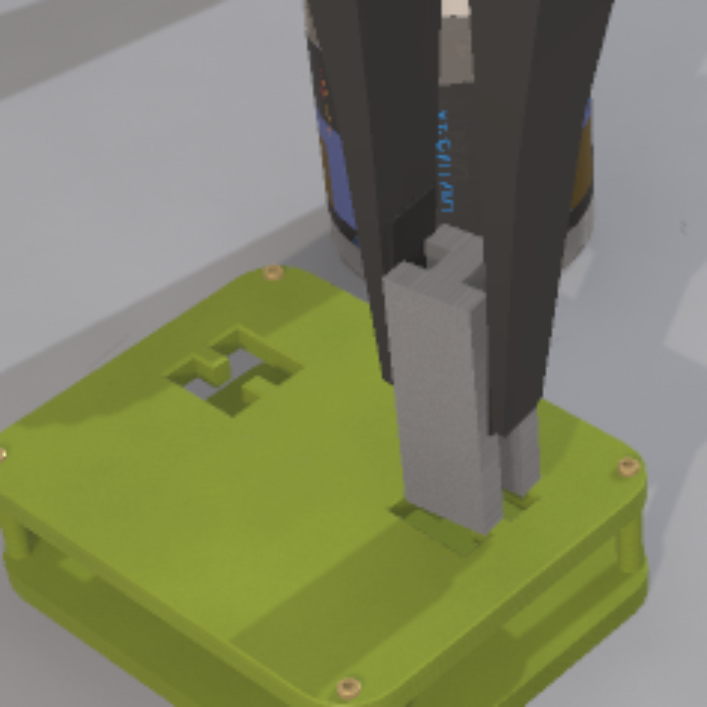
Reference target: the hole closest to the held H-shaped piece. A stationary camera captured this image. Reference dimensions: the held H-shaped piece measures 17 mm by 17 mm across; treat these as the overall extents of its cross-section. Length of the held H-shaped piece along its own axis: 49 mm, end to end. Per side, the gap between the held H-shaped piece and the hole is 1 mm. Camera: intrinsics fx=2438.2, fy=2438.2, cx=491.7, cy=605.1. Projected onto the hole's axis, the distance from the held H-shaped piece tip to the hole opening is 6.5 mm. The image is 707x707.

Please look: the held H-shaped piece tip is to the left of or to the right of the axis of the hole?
Right
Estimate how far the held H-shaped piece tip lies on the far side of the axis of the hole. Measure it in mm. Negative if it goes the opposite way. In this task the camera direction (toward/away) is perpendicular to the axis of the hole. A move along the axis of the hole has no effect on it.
-4
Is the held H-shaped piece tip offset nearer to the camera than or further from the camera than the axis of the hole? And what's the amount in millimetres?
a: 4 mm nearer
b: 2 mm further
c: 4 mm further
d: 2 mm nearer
a
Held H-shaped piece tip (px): [473, 489]
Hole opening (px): [462, 502]
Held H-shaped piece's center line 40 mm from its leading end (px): [459, 308]
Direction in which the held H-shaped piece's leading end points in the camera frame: [0.05, 0.70, 0.71]
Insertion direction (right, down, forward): [0.06, 0.71, 0.70]
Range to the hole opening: 43.4 cm
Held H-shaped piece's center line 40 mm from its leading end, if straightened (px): [458, 307]
